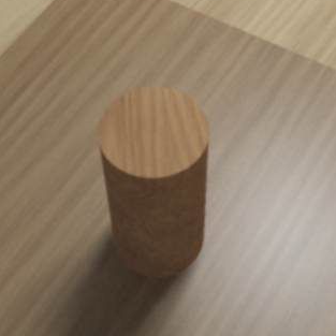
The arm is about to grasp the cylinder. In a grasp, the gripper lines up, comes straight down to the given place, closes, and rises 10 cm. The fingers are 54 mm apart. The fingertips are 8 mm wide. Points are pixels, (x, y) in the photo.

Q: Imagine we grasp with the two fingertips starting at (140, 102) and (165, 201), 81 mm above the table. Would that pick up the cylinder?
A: Yes
